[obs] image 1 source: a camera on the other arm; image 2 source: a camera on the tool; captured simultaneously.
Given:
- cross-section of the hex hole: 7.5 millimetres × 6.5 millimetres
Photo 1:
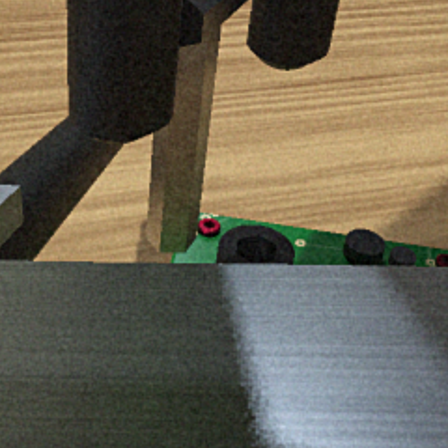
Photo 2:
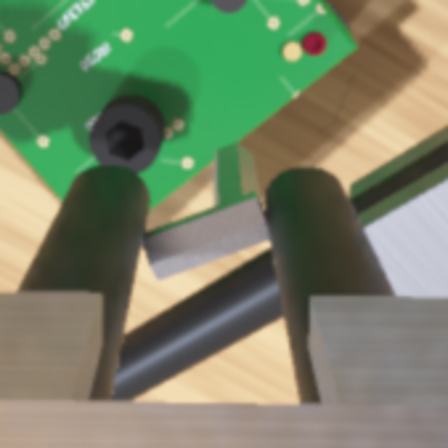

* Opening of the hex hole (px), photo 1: [256, 249]
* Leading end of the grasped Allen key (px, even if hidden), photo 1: [171, 239]
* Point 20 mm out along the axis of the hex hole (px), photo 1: [274, 148]
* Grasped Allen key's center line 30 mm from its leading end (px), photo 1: [188, 54]
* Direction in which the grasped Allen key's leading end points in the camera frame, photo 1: [-0.15, 0.82, 0.55]
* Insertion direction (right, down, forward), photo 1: [-0.15, 0.86, 0.49]
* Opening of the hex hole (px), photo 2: [125, 140]
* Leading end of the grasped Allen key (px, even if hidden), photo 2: [233, 162]
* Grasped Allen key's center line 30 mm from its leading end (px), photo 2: [237, 211]
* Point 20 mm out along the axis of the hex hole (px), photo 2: [108, 172]
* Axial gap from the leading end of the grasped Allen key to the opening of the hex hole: 12.1 mm
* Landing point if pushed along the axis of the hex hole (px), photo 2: [235, 143]
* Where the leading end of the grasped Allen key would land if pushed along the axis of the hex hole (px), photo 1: [164, 303]
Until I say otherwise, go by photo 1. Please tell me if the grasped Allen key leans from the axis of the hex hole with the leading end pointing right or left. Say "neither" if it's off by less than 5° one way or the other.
neither
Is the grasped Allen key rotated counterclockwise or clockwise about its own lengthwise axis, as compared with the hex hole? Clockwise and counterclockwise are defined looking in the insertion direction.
Clockwise
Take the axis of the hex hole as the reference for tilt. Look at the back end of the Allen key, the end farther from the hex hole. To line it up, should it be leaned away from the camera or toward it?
Away
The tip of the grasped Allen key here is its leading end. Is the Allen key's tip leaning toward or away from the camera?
It's leaning away from the camera.
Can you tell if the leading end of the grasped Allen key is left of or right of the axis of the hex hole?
Left
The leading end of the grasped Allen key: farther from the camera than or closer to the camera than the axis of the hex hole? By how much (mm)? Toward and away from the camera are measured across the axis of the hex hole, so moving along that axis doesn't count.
Closer, 14.6 mm
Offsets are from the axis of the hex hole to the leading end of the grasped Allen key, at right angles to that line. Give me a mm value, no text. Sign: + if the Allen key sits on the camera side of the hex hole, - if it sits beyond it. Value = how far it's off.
14.6
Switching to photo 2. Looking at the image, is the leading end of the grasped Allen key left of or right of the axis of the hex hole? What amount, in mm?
Right, 18.5 mm
